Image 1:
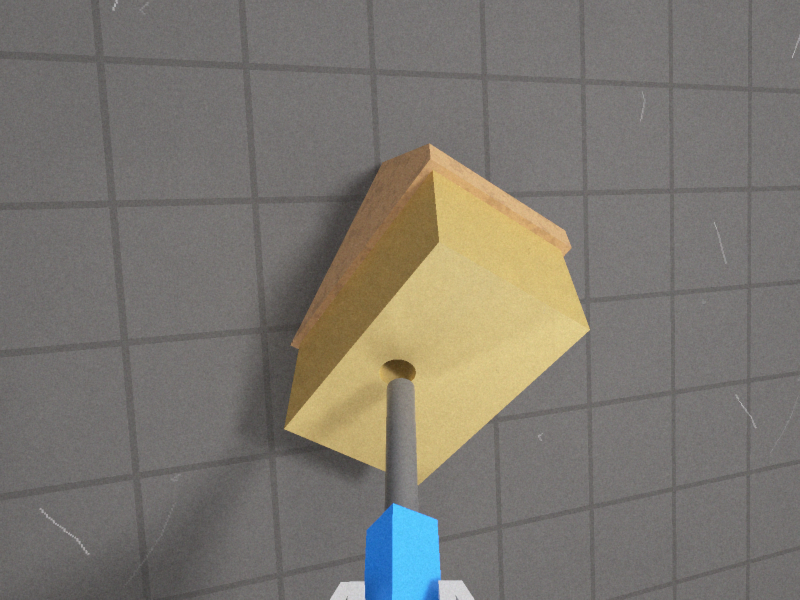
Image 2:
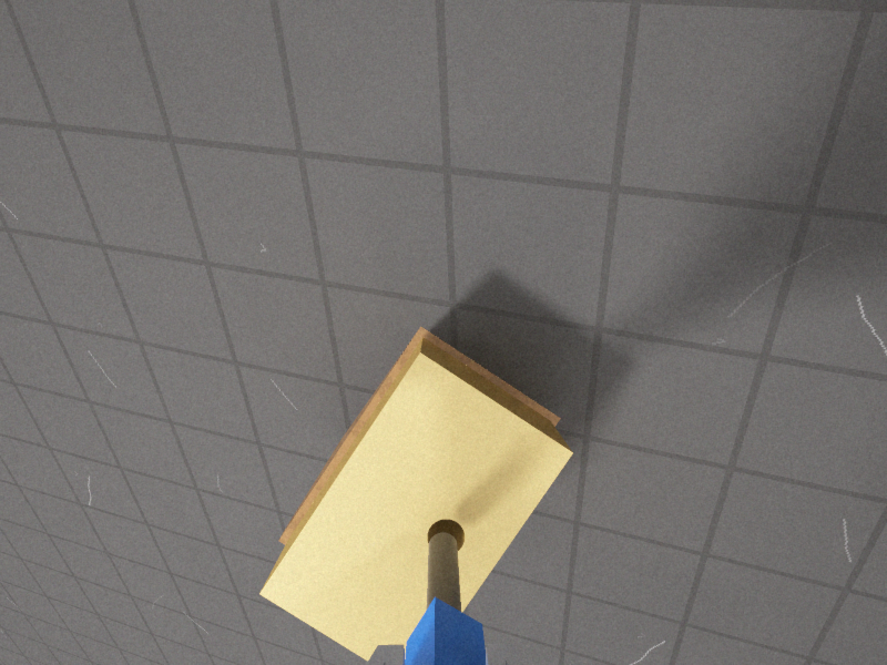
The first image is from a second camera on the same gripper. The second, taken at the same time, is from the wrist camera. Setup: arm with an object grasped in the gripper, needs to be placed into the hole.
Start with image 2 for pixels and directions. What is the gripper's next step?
It's lined up and straight, so guide it straight in.

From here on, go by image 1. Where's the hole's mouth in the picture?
[397, 372]

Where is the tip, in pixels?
[400, 386]

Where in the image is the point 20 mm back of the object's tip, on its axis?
[401, 467]

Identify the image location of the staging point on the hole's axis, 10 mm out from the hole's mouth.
[397, 409]

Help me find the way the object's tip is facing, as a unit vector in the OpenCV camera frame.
[0.00, -0.59, 0.81]

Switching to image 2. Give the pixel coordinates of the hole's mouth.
[446, 537]

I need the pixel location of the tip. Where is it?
[442, 545]

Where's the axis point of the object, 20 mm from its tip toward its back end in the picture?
[443, 595]

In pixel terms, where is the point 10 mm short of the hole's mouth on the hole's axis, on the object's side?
[446, 558]

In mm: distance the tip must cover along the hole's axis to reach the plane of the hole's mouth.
3.8 mm

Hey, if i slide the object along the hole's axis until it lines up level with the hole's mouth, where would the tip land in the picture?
[442, 537]

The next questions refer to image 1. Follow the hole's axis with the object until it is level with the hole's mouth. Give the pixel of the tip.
[400, 372]

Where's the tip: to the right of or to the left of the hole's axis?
Right

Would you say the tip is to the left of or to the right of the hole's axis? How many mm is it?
0.6 mm right
